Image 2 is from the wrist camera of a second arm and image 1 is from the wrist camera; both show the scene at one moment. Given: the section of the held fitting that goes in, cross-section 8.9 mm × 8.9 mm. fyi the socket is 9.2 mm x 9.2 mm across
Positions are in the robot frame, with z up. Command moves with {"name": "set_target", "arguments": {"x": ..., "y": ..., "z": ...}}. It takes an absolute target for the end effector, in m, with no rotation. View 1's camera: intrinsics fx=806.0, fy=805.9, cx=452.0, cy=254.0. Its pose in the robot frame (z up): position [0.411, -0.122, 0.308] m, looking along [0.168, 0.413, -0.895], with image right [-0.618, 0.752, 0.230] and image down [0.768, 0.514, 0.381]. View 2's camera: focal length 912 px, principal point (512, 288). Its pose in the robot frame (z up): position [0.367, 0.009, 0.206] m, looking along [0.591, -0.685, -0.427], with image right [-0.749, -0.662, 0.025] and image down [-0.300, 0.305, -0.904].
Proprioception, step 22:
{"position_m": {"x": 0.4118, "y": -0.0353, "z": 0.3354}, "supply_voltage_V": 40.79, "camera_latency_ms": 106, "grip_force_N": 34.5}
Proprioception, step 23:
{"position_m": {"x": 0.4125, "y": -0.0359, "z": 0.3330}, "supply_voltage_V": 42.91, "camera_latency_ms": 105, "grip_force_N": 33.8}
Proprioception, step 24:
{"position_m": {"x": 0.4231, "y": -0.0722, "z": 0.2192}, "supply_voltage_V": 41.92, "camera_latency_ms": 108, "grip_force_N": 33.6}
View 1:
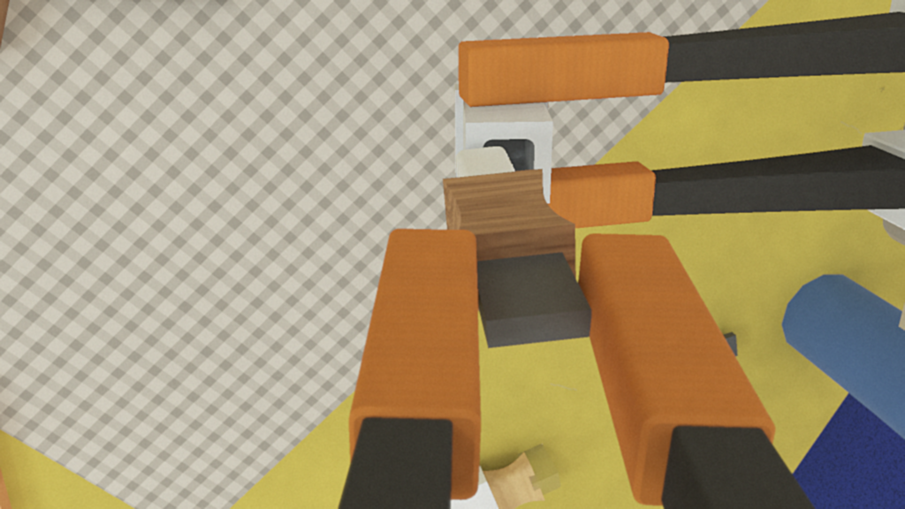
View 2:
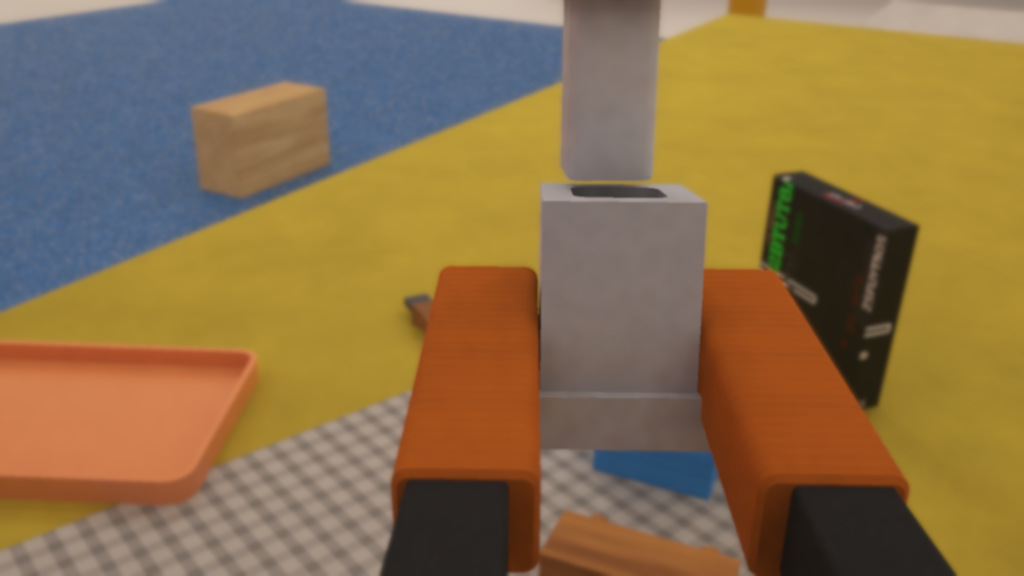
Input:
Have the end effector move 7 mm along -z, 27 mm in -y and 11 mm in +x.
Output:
{"name": "set_target", "arguments": {"x": 0.4341, "y": -0.0992, "z": 0.2122}}

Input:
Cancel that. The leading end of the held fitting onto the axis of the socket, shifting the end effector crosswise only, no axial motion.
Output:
{"name": "set_target", "arguments": {"x": 0.4194, "y": -0.0691, "z": 0.2203}}

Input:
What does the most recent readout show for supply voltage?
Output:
41.92 V
